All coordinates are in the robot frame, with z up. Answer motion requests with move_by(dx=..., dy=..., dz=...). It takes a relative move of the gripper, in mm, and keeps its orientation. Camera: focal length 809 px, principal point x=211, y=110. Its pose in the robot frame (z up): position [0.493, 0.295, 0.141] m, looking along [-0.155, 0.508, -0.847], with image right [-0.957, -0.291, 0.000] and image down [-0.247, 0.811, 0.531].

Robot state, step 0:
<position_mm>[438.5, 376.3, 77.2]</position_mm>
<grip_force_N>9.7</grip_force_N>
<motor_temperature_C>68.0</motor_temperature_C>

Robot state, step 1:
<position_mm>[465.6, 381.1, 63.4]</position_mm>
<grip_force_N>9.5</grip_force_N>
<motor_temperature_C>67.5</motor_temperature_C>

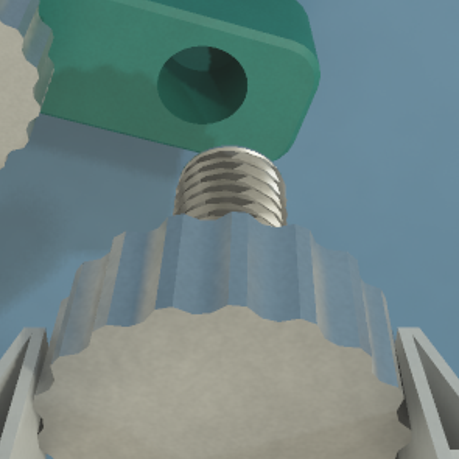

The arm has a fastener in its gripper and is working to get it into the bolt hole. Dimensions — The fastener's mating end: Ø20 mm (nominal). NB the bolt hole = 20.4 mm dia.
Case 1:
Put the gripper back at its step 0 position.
move_by(dx=-27.1, dy=-4.8, dz=13.8)
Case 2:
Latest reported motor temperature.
67.5 C
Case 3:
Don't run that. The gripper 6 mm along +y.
move_by(dx=0.0, dy=6.0, dz=0.0)
